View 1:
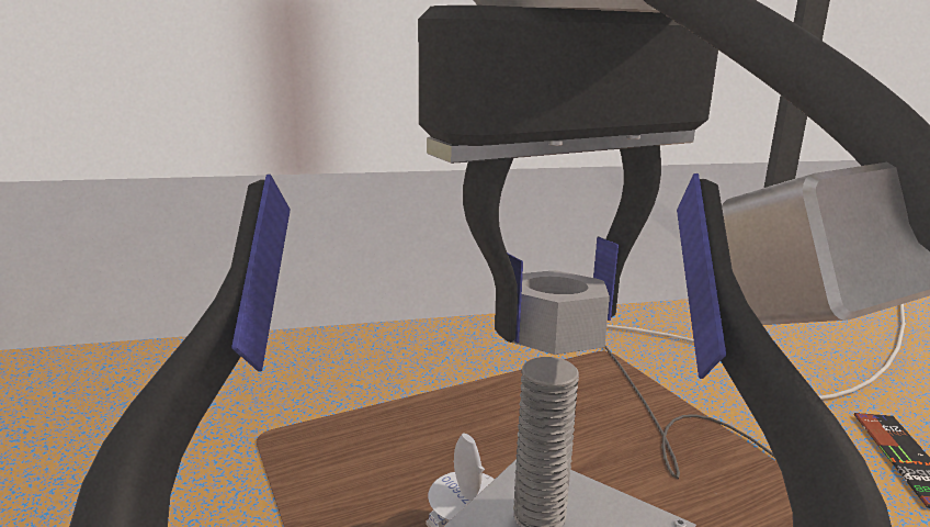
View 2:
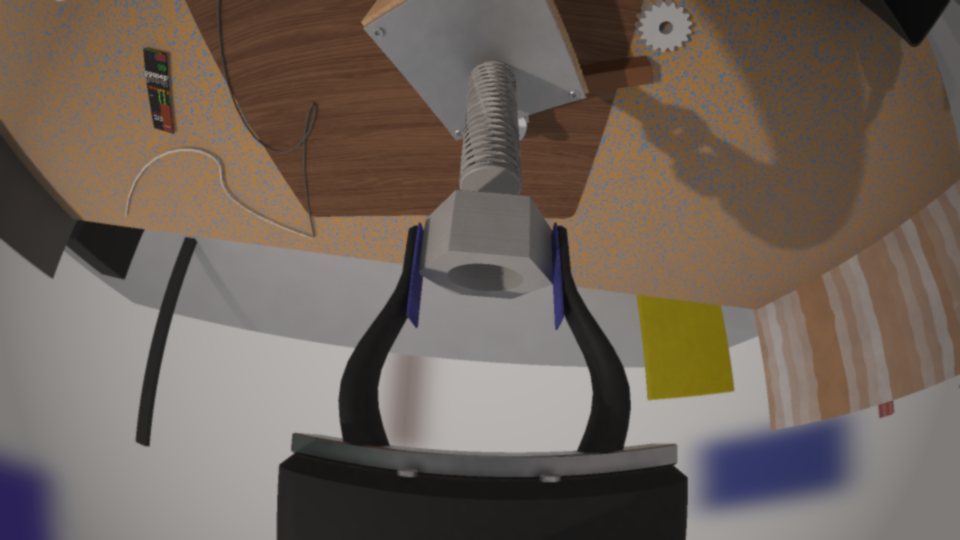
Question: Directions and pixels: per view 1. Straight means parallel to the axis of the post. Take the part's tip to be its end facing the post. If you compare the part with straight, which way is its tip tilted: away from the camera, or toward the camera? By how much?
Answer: Toward the camera, 5 degrees
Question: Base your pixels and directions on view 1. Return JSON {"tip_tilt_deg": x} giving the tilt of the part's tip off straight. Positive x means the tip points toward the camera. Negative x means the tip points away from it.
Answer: {"tip_tilt_deg": 5}
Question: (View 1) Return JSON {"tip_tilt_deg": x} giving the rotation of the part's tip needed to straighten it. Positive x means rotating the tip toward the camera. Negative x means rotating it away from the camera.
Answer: {"tip_tilt_deg": -5}
